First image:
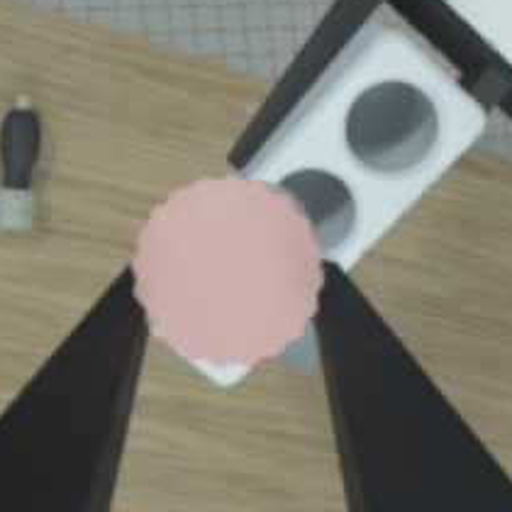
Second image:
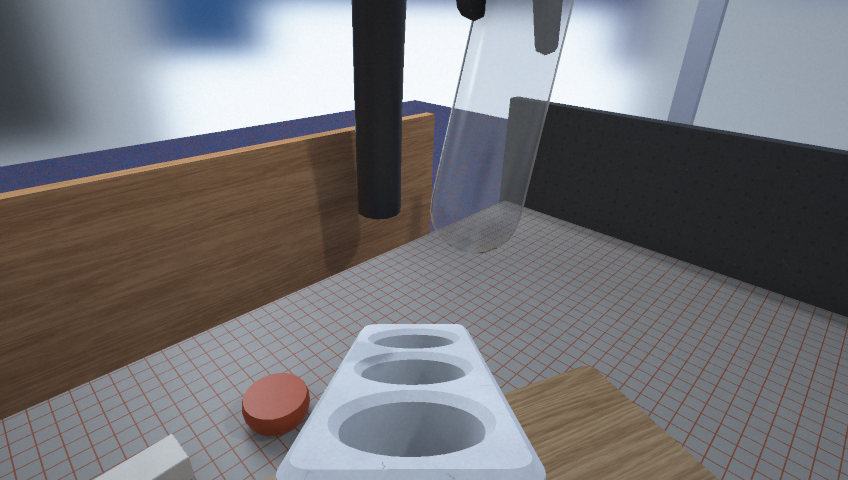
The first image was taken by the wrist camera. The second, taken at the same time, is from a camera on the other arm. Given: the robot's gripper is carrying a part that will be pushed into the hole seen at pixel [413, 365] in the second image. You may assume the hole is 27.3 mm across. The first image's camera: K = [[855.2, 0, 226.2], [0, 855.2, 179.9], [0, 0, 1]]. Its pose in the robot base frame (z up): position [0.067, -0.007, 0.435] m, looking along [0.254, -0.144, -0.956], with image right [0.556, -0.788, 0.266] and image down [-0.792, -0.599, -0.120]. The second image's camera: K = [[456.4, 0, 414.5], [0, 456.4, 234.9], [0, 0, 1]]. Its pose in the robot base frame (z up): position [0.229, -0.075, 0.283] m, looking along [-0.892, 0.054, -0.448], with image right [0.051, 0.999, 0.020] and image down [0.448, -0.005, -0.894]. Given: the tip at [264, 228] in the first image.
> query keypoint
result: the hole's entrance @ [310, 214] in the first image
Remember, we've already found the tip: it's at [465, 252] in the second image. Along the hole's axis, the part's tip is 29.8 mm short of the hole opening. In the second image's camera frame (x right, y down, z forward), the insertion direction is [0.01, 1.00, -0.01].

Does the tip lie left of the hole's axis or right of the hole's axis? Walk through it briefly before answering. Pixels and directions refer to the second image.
Tip at [465, 252], hole at [413, 365]
Gap along the axis ≈ 29.8 mm
Pushed straight in, it lands at [465, 359]
Its miss has a component of 52.5 px right
Scale that way ≈ 3.71 px/mm
Offset = 52.5 / 3.71 = 14.2 mm
So: Right
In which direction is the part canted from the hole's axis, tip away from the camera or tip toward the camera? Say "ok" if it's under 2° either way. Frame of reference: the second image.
Away
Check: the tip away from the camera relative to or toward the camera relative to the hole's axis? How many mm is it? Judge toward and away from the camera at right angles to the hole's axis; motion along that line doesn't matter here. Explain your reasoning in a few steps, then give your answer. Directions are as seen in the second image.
The second image: tip at [465, 252], hole at [413, 365]
The first image: tip at [264, 228], hole at [310, 214]
Let g be the gap along the axis, d the offset away from the second image's camera, and s the offset to the right in the second image
s ≈ 14.2 mm
In the second image it looks 30.2 mm out along the axis: 0.96 g + 0.27 d - 0.02 s = 30.2
In the first image it looks -12.6 mm across the axis (right is positive): -0.87 d - 0.5 s = -12.6
Solving: g = 30.0 mm, d = 6.3 mm
So: Away, 6.3 mm
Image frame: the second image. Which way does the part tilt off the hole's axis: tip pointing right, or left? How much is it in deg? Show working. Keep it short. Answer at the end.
Tip at [465, 252]
50 mm back along its center line: [508, 70]
If it were straight, that would be at [464, 71]
The difference has a component of 42.4 px right
At about 3.71 px/mm, that's 42.4 / 3.71 = 11.4 mm
Its tail end leans asin(11.4 / 50) = 13° that way, so its tip points left
So: Left, 13°
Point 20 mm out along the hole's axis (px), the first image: [316, 235]
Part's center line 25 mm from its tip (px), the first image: [256, 236]
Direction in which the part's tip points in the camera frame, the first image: [0.11, -0.03, 0.99]
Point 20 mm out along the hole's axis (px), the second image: [412, 290]
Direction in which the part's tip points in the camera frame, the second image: [-0.22, 0.97, 0.10]
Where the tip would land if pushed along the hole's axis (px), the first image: [261, 197]
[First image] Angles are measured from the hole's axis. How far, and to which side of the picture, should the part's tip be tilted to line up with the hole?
3° to the left
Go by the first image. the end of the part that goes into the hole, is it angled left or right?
right
